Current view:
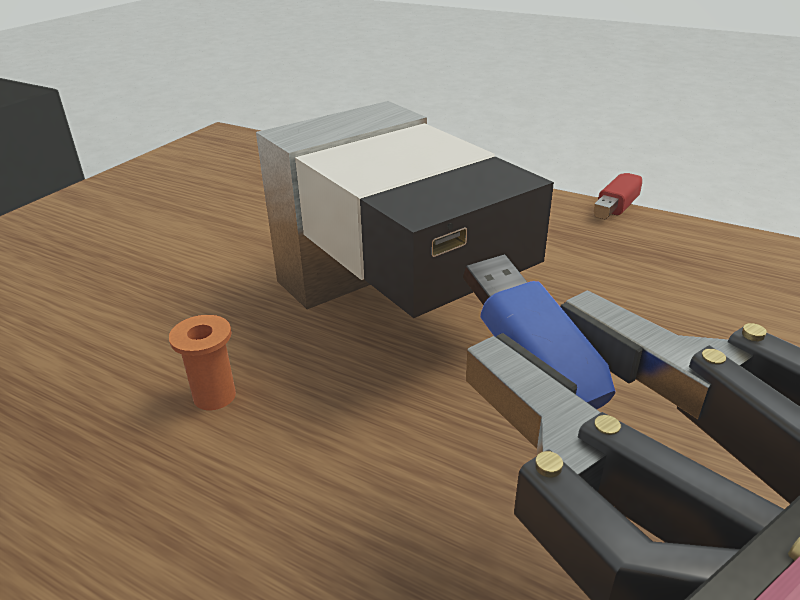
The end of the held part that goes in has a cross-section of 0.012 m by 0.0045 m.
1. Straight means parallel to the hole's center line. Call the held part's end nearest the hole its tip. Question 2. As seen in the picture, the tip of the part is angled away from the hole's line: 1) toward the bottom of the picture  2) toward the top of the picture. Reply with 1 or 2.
2
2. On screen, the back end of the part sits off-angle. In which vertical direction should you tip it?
Up
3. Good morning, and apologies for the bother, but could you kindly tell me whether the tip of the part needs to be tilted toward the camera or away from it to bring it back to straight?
Away
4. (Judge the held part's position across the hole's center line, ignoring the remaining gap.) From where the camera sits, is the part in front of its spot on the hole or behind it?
in front
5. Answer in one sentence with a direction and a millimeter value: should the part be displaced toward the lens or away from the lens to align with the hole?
It should be displaced 17 mm away from the lens.
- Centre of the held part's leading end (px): x=483, y=265
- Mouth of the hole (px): x=449, y=242
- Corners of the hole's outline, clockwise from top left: x=433, y=240, x=466, y=228, x=465, y=243, x=432, y=256
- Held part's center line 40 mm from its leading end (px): x=579, y=388
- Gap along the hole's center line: 30 mm
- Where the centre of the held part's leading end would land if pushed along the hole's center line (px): x=414, y=222
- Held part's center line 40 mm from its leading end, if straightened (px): x=608, y=342
